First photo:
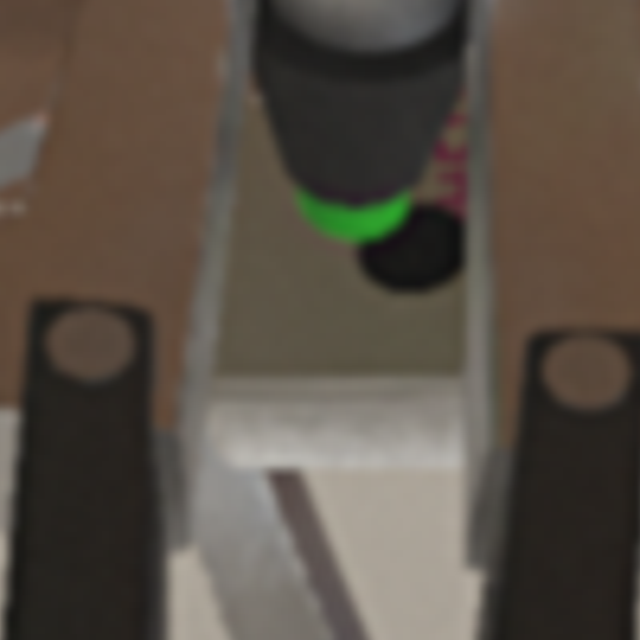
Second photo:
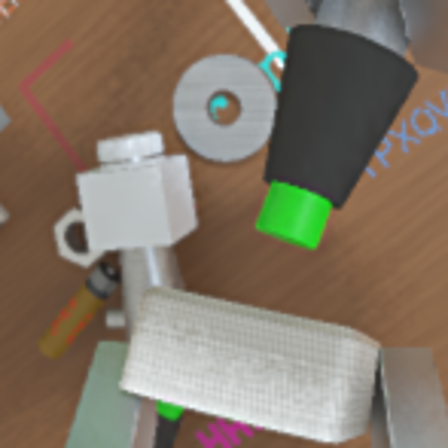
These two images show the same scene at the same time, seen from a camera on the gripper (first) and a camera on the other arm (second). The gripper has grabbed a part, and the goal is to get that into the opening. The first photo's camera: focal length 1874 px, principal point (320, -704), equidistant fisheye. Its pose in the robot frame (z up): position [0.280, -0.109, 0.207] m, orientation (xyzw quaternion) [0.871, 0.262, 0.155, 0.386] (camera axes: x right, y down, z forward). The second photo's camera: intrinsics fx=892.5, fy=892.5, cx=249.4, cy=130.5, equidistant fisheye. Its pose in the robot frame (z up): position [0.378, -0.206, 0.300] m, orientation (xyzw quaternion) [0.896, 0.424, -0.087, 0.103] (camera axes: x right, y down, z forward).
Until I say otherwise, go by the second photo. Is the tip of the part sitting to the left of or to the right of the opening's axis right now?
left

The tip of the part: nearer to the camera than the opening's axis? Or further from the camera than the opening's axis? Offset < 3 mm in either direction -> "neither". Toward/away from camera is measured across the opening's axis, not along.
neither

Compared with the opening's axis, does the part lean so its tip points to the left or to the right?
left

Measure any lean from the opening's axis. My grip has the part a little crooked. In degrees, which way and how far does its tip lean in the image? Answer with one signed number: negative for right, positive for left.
8°

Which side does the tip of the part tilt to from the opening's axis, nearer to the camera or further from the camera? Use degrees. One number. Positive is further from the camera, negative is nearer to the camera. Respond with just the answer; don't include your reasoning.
2

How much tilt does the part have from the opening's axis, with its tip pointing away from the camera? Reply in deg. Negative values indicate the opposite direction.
2

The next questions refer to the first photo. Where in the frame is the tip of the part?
(352, 197)

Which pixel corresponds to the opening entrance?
(414, 247)

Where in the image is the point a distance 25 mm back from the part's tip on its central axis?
(361, 28)

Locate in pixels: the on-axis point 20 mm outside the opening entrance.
(394, 127)

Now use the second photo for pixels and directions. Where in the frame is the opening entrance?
(298, 321)

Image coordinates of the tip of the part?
(285, 238)

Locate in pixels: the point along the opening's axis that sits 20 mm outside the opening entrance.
(326, 199)

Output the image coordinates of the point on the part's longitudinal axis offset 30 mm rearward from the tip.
(349, 66)

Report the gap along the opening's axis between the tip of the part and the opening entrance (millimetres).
12.2 mm

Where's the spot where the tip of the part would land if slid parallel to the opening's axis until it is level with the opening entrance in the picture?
(267, 314)

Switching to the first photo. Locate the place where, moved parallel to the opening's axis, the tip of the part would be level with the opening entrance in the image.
(366, 266)

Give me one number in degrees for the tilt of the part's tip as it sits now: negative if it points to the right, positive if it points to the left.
+8°
